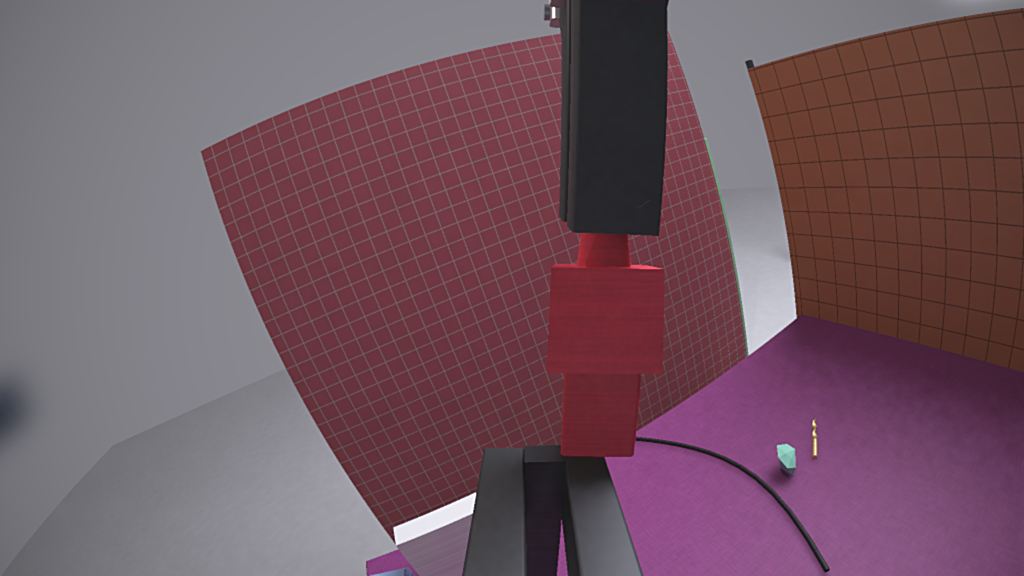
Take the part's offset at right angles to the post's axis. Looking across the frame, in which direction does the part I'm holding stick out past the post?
To the right.
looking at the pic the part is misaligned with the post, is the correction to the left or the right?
to the left
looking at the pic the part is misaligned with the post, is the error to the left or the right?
to the right
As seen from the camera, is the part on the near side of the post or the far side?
far
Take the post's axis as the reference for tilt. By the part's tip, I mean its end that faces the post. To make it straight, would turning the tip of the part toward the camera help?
No
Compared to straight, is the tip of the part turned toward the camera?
Yes
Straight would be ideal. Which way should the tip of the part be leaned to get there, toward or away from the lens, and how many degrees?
Away from the lens, 10°
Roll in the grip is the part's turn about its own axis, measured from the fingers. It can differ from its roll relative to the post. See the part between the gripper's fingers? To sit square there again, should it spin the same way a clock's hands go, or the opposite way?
It should spin the opposite way to a clock's hands, by 7°.
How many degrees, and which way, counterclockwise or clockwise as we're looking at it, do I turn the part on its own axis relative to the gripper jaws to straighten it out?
7 degrees counterclockwise
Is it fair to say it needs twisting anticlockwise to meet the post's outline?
Yes
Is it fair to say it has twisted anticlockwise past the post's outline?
No
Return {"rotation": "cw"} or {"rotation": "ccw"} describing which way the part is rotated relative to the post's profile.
{"rotation": "cw"}
